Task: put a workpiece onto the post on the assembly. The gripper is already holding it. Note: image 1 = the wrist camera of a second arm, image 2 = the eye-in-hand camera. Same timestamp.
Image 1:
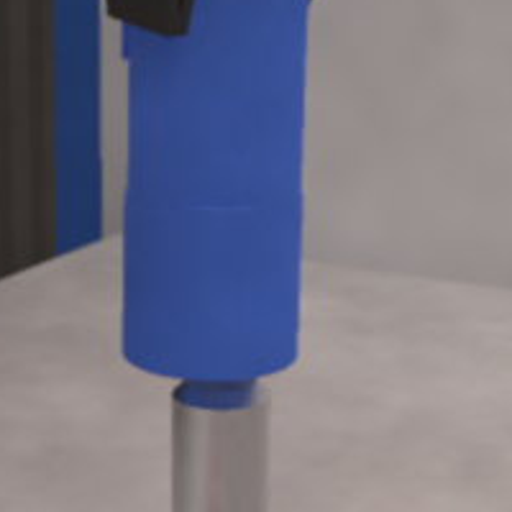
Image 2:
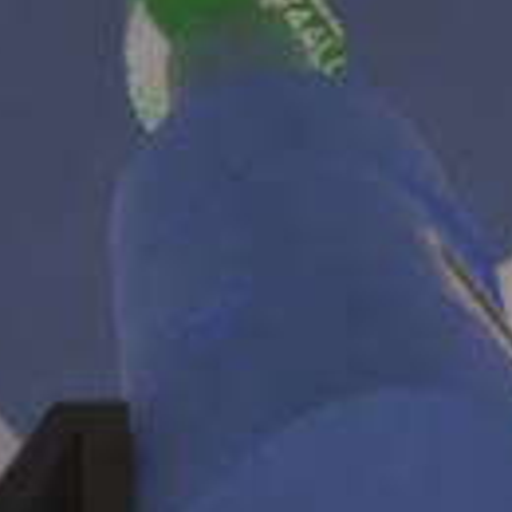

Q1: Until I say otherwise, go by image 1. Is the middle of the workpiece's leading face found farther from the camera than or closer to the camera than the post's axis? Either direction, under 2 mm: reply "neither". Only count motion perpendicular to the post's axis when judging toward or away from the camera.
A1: neither
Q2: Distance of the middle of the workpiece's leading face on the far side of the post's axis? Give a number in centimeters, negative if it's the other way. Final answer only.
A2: 0.14
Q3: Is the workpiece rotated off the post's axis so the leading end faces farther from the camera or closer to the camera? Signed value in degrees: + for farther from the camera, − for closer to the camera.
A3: -1
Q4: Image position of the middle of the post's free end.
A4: [221, 379]
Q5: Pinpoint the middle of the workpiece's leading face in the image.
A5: [210, 354]
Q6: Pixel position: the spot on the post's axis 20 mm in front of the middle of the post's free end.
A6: [223, 240]
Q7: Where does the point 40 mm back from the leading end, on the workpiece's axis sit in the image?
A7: [217, 68]
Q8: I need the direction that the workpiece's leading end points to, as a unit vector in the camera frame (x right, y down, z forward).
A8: [-0.04, 0.98, 0.21]
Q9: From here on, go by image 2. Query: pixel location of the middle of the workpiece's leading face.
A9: [281, 236]
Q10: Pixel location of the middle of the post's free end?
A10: [276, 250]
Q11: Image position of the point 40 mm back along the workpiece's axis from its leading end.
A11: [344, 443]
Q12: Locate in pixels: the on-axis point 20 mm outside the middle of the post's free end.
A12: [296, 341]
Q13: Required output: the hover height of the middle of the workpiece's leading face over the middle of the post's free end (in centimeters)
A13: 0.33 cm
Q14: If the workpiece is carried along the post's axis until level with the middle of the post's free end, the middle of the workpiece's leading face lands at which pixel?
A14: [279, 223]
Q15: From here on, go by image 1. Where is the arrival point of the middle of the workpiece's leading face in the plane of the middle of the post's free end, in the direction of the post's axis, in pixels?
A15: [210, 376]
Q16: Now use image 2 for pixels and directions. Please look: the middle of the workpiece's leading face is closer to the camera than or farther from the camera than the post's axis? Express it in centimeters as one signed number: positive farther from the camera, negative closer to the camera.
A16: -0.20
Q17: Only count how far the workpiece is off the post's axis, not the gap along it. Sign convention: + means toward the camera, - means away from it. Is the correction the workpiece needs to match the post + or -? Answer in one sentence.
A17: The correction is -.
